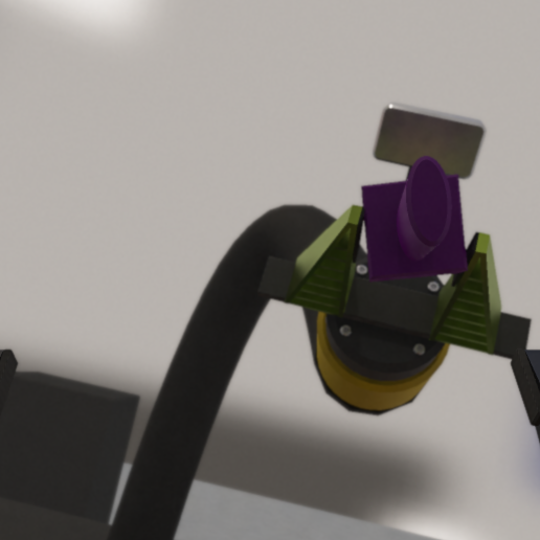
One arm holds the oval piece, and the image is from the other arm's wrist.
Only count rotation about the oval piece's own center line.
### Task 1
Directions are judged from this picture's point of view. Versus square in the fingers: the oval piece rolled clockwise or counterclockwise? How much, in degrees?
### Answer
counterclockwise, 19°
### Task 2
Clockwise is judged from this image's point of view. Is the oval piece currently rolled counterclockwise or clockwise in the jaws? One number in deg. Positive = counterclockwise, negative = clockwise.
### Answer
19
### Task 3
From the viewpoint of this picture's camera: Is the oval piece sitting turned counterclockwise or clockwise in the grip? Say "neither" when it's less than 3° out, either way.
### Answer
counterclockwise
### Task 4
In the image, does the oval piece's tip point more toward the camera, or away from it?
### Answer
toward
